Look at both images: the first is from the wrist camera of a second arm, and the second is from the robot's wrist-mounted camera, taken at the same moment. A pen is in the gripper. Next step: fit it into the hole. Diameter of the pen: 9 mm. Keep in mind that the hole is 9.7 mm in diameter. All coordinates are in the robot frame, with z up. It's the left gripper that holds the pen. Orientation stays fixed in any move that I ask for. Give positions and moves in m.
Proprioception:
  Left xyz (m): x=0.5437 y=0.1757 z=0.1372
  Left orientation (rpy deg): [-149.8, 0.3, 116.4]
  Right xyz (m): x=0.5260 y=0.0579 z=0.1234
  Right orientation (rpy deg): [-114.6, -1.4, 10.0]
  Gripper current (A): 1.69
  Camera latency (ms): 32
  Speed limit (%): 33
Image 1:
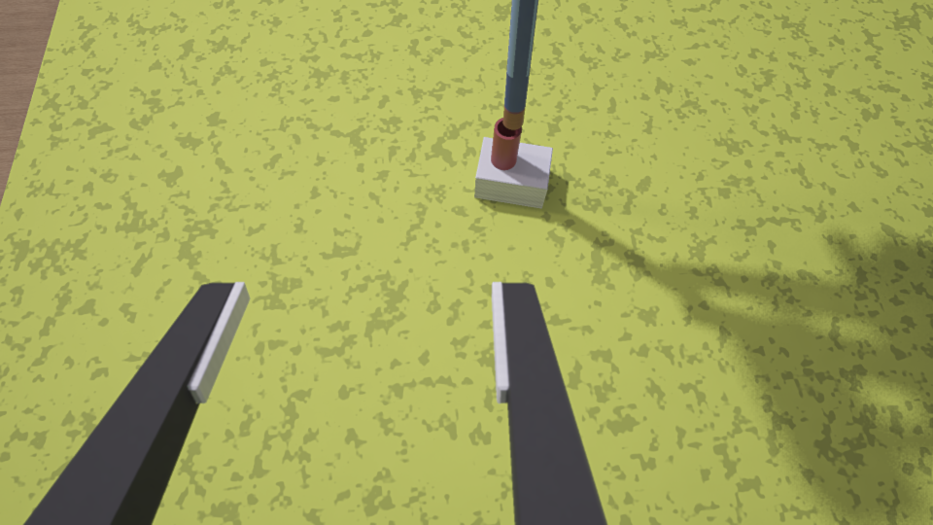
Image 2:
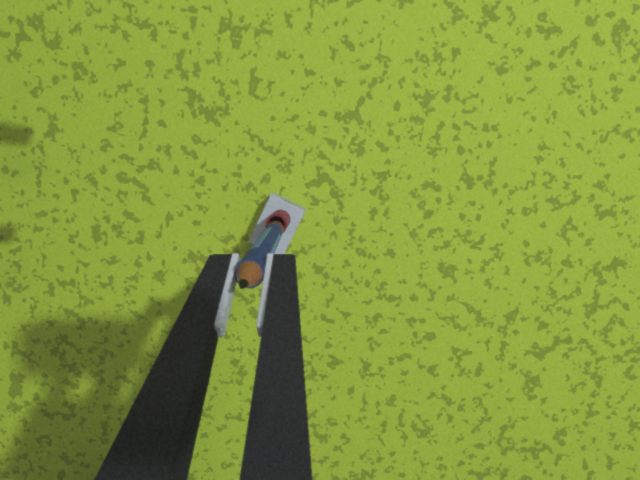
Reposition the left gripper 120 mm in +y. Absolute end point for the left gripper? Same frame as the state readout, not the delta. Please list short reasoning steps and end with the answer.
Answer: Now at x=0.5437 y=0.1757 z=0.1372
Move by x=0.0000 y=0.1200 z=0.0000
x: 0.5437 + 0.0000 = 0.5437
y: 0.1757 + 0.1200 = 0.2957
z: 0.1372 + 0.0000 = 0.1372
Answer: x=0.5437 y=0.2957 z=0.1372

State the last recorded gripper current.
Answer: 1.69 A

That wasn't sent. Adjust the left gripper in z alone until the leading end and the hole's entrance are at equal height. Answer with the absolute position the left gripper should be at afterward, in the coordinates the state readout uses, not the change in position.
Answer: x=0.5437 y=0.1757 z=0.1346
